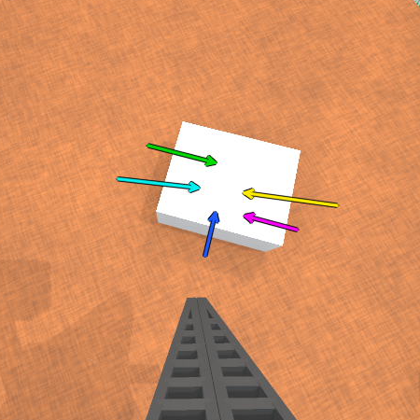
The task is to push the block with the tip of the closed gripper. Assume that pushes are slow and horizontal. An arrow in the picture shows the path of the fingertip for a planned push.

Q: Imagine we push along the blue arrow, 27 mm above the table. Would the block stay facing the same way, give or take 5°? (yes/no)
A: yes
